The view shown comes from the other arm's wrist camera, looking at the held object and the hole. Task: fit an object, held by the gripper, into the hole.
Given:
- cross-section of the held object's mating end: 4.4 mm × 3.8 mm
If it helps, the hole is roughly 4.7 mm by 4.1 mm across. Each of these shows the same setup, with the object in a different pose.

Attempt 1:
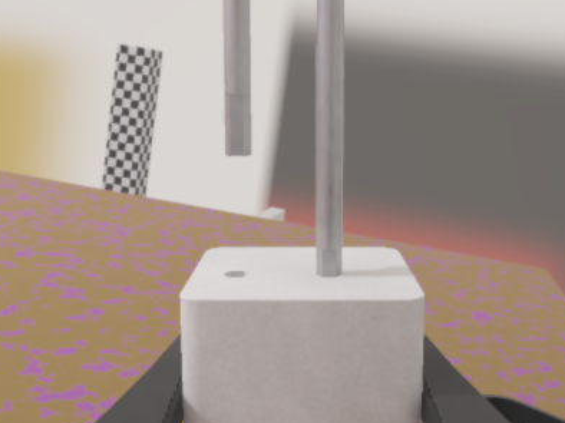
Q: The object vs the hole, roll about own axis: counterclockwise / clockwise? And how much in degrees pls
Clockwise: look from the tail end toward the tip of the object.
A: 1° clockwise

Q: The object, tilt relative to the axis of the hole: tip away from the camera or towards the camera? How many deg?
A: 2° towards

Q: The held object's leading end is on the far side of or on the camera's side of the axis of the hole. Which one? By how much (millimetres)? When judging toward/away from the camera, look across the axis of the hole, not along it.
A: 1.3 mm to the far side

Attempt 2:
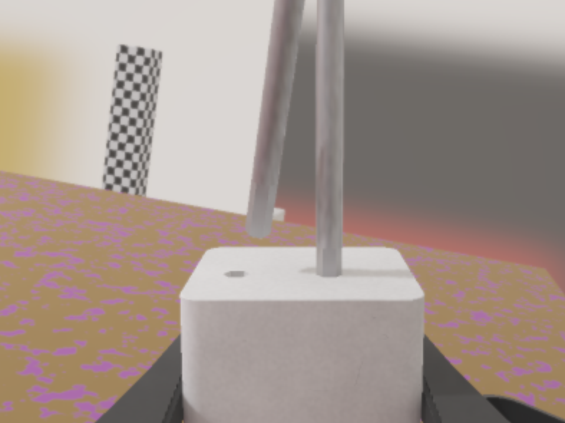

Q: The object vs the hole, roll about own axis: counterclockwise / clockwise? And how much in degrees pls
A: 4° clockwise

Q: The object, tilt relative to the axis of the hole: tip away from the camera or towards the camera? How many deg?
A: 19° away

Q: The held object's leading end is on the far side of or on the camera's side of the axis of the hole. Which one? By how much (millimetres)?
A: 1.8 mm to the far side

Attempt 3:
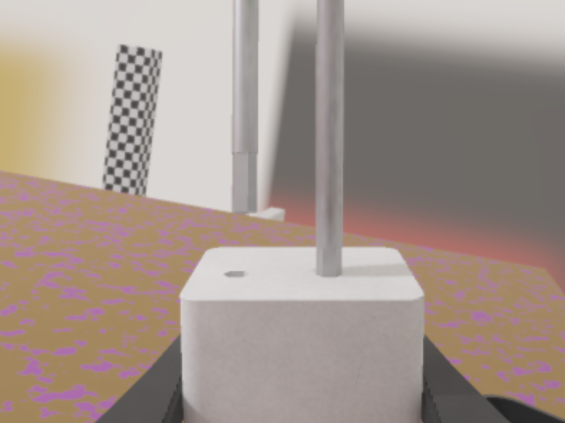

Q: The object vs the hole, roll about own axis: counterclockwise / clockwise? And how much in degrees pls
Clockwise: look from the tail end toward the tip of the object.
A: 11° clockwise

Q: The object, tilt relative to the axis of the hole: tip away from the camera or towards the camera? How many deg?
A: 12° towards

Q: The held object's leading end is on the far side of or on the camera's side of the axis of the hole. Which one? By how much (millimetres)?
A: 0.6 mm to the far side

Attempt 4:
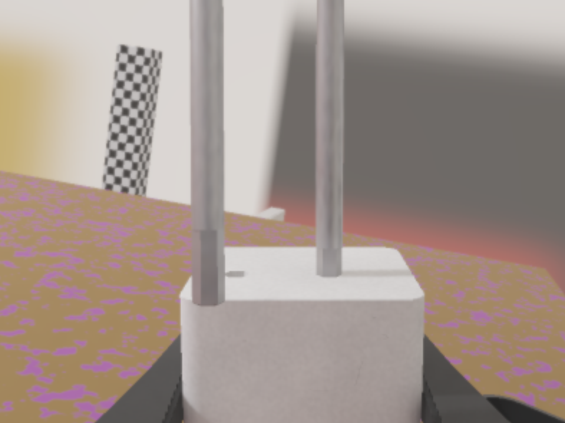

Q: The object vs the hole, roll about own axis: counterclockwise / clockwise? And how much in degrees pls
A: 11° counterclockwise

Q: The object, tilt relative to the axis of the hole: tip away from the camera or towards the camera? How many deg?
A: 5° towards

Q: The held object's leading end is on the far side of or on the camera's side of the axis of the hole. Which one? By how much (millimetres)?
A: 22.4 mm to the camera's side

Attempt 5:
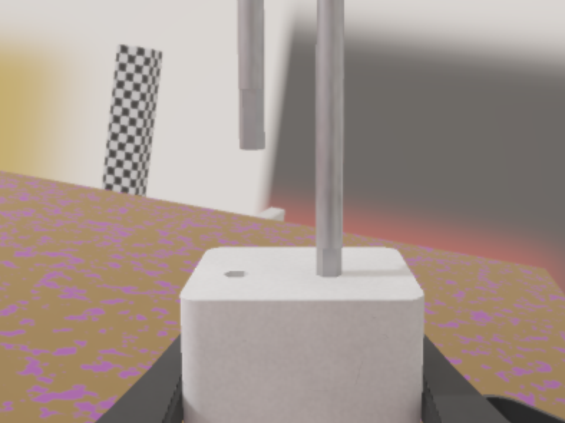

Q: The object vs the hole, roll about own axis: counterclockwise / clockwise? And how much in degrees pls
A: 7° clockwise

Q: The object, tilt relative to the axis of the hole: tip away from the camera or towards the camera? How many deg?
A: 0°

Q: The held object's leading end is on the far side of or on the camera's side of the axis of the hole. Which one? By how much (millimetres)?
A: 2.5 mm to the far side

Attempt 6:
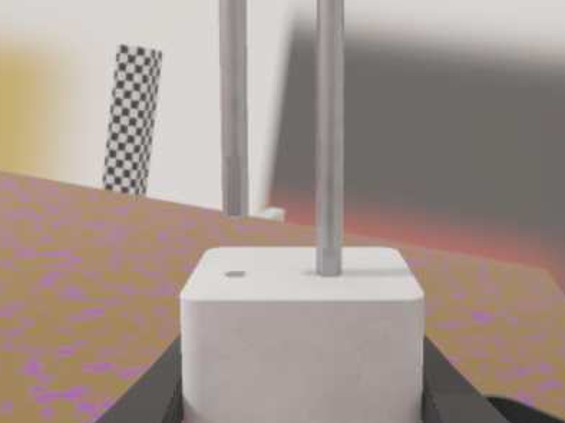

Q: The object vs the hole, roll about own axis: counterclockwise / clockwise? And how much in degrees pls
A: 0°

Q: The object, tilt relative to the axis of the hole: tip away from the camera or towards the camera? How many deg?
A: 0°

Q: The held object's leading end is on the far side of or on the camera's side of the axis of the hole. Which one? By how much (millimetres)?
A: 0.0 mm

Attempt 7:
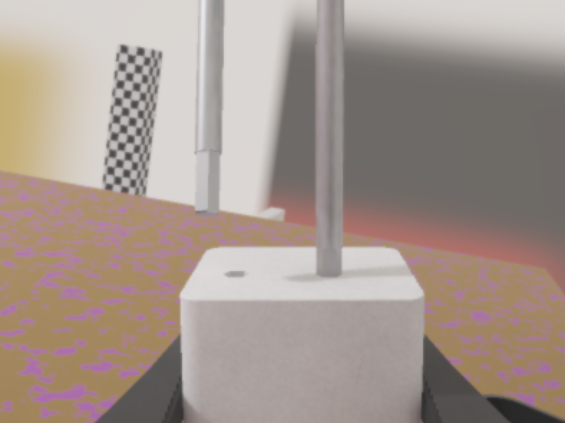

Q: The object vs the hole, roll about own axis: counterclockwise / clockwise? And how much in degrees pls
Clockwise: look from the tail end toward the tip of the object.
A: 20° clockwise

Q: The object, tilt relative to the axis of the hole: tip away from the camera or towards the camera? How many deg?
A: 21° towards

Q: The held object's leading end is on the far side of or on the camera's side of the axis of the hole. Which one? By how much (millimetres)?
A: 3.4 mm to the camera's side

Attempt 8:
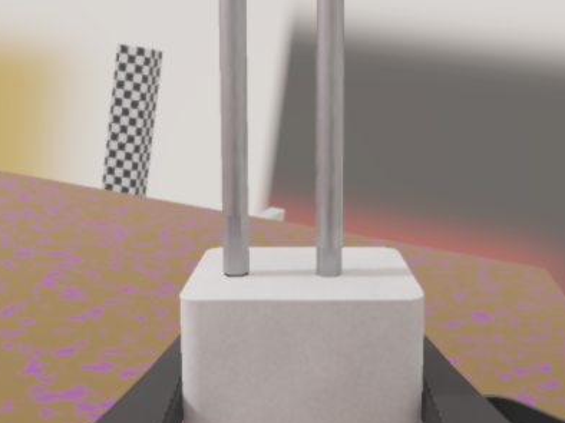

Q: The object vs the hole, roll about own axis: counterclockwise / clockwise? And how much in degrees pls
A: 0°

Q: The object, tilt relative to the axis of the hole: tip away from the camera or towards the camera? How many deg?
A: 0°

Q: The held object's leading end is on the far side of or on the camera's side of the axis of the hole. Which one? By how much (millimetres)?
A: 0.0 mm
